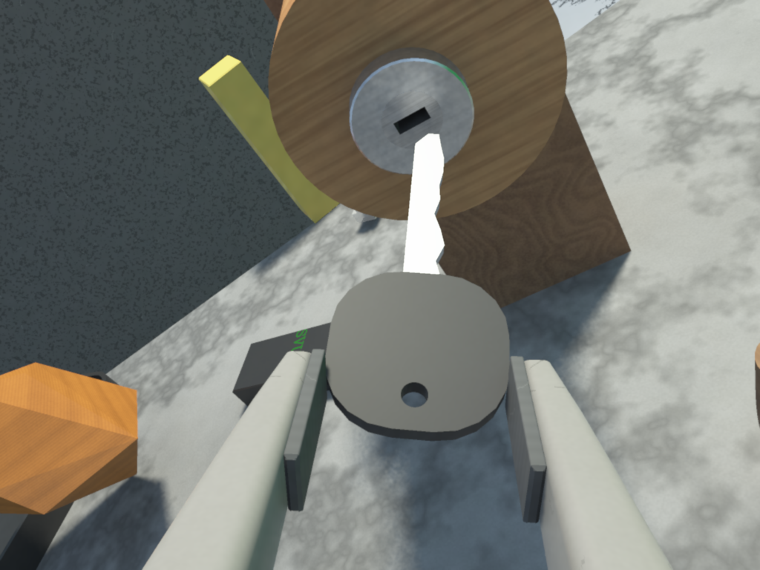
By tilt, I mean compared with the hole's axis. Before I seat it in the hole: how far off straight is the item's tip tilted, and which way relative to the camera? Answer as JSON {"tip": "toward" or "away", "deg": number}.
{"tip": "toward", "deg": 13}
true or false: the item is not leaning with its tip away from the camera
true
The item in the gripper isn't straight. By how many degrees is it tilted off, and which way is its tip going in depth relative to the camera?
13°, tip toward the camera
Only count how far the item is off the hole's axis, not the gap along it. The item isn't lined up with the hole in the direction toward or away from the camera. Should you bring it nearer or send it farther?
Nearer
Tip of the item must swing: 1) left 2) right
1
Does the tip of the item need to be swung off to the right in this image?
No.
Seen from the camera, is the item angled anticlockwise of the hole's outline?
No
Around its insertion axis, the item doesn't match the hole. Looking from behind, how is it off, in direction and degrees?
Clockwise by 30°
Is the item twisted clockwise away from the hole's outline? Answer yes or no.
Yes
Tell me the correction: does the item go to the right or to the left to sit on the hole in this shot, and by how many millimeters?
To the left, 3.4 millimeters
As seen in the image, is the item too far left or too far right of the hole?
Too far right
